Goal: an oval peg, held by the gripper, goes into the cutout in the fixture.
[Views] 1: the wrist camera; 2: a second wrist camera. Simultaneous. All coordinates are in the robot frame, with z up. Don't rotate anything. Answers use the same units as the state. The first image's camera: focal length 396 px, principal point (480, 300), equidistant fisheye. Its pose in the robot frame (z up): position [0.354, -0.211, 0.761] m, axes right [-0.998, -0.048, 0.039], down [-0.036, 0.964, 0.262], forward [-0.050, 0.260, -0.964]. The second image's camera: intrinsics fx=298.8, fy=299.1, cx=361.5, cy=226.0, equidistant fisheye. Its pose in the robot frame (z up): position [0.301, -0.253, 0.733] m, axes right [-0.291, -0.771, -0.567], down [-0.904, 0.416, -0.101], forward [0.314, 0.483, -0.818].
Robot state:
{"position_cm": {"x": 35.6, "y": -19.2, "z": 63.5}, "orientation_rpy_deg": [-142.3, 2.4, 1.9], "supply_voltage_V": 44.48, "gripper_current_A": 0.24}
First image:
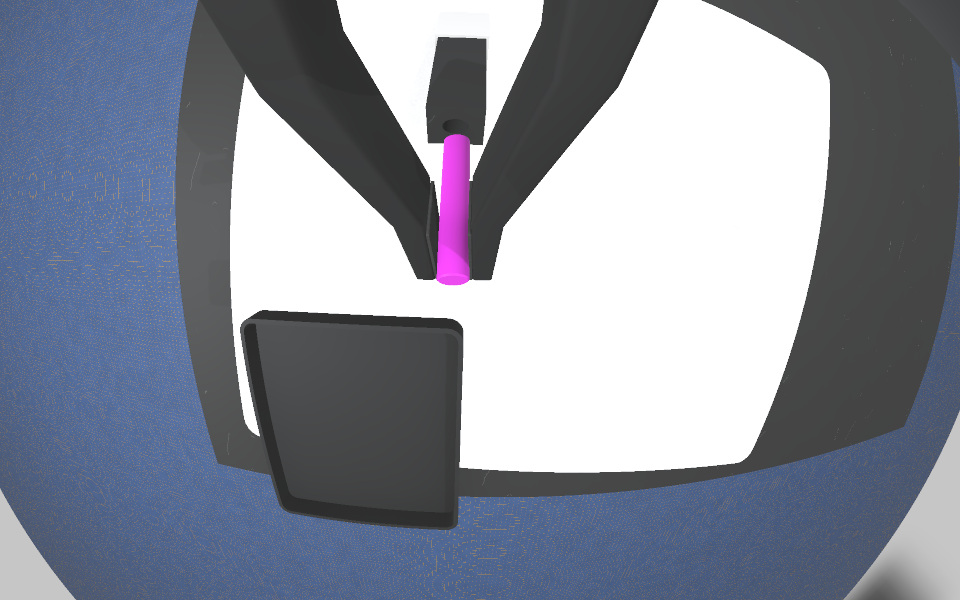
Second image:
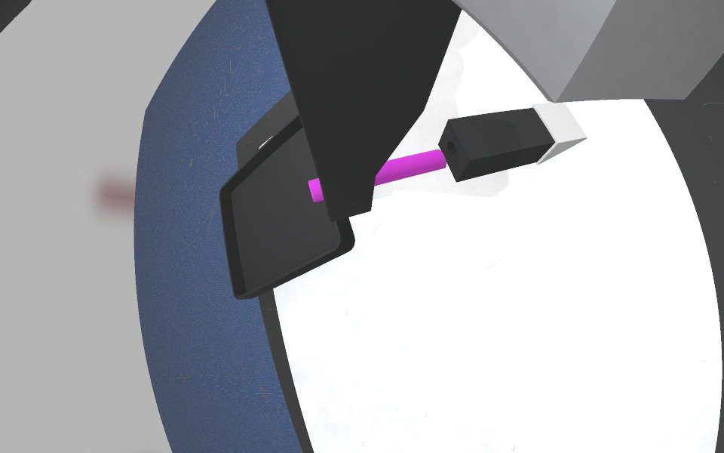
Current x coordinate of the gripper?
35.6 cm
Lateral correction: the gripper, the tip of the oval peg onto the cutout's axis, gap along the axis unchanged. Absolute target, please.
{"x": 35.7, "y": -19.4, "z": 63.7}
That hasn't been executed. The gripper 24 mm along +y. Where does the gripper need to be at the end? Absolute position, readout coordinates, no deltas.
{"x": 35.6, "y": -16.8, "z": 63.5}
